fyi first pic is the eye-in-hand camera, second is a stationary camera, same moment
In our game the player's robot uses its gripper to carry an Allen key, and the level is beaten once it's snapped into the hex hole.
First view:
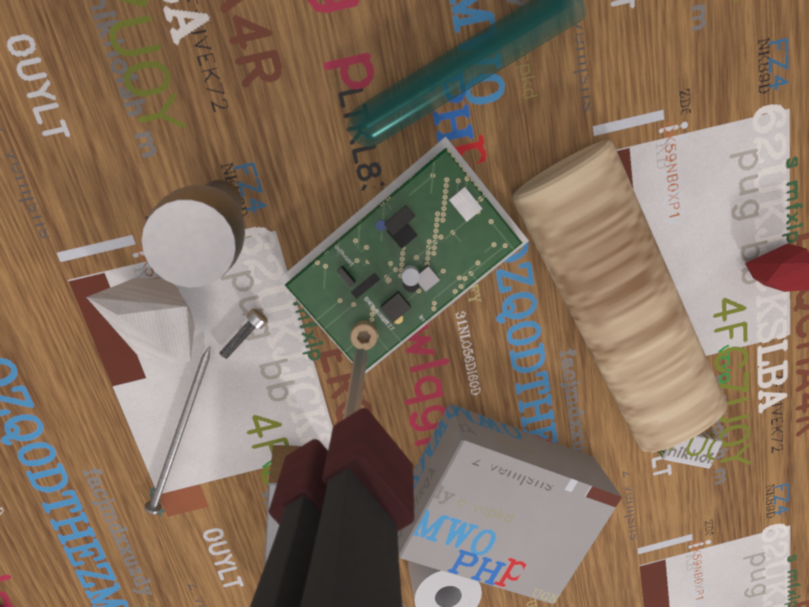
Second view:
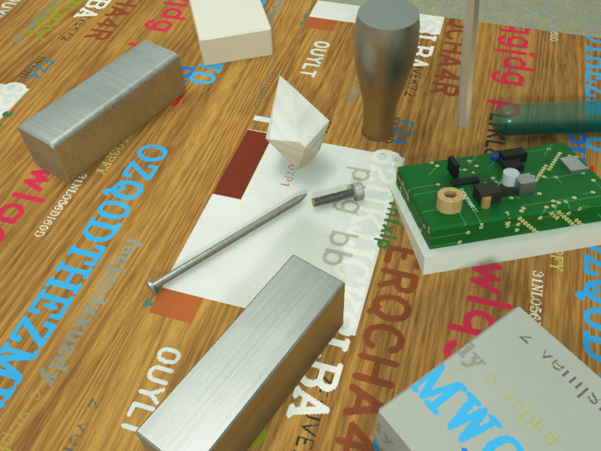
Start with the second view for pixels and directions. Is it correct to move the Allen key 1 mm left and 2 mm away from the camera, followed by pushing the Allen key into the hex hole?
No. That move goes the wrong way. Tilt the Allen key's back end 2 degrees right and 8 degrees away from the camera, pivoting on its tip. Twist it 5 degrees counterclockwise, as seen from its back end. Move the Allen key 1 mm left and 2 mm toward the camera. Then guide it straight in.
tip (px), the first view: (361, 353)
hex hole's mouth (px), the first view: (363, 337)
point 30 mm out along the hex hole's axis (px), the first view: (358, 362)
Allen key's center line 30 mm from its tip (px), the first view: (354, 400)
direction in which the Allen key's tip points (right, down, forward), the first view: [0.00, -0.34, 0.94]
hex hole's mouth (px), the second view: (450, 193)
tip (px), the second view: (462, 124)
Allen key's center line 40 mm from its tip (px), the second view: (471, 13)
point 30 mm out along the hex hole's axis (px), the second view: (459, 121)
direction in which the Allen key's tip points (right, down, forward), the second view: [0.13, 0.68, 0.73]
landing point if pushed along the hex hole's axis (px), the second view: (454, 191)
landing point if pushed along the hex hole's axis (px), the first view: (365, 331)
